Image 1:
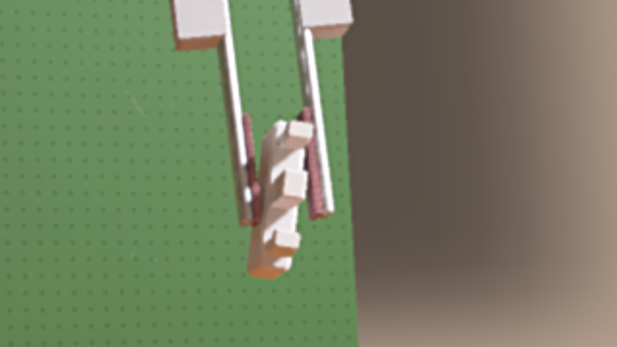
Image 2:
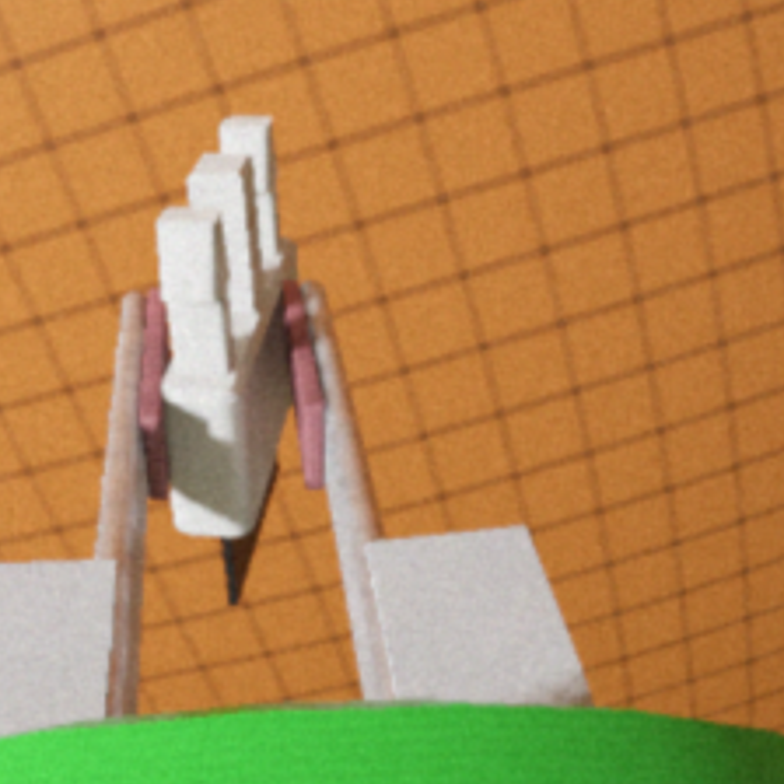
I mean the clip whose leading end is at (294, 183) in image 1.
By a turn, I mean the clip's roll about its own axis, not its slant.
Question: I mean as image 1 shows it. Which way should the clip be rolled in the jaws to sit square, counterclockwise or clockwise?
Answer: Counterclockwise
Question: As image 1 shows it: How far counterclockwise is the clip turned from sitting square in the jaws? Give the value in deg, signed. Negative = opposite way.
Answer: -14
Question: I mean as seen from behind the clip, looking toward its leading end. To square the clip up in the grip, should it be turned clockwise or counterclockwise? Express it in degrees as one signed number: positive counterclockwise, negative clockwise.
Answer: -14
